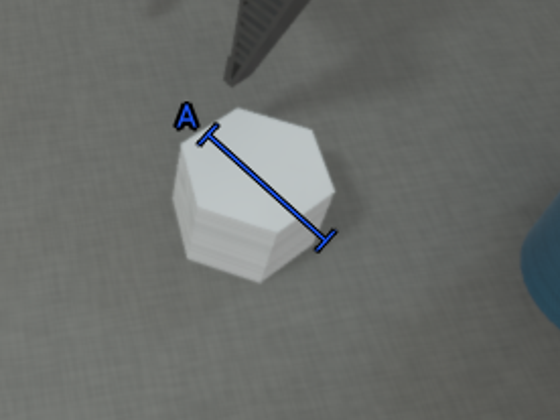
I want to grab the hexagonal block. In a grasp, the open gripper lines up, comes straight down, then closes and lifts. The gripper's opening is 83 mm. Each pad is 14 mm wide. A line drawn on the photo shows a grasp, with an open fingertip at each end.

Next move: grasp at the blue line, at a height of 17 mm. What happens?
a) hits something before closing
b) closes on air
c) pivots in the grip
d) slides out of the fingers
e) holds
e
